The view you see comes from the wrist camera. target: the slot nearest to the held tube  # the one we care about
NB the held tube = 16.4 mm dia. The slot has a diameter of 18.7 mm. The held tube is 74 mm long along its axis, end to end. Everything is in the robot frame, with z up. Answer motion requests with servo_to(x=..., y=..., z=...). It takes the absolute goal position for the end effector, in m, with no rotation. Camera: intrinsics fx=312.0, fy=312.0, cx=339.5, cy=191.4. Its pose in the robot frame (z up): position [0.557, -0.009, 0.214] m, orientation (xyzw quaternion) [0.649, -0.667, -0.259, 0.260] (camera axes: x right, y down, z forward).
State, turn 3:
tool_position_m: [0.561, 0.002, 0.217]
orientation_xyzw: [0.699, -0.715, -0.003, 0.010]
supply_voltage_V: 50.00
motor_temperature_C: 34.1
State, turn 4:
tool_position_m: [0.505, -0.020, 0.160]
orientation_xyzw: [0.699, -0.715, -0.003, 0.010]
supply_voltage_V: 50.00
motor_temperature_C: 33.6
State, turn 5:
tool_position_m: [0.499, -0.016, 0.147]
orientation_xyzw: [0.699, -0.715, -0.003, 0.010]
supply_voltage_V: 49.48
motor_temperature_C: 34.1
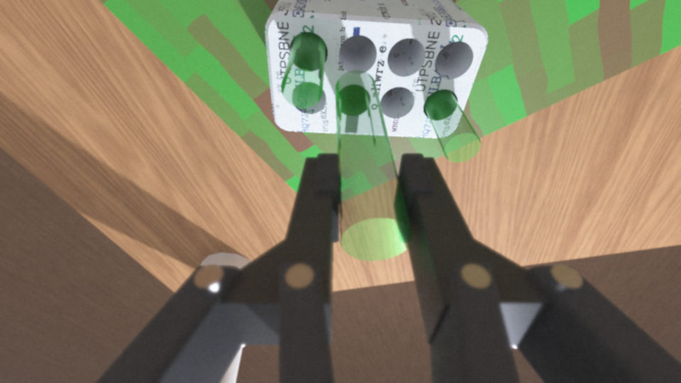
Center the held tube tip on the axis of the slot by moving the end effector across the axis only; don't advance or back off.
servo_to(x=0.498, y=-0.019, z=0.147)
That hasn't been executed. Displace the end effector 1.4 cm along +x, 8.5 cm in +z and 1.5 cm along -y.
servo_to(x=0.513, y=-0.031, z=0.232)
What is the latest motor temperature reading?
34.1 C
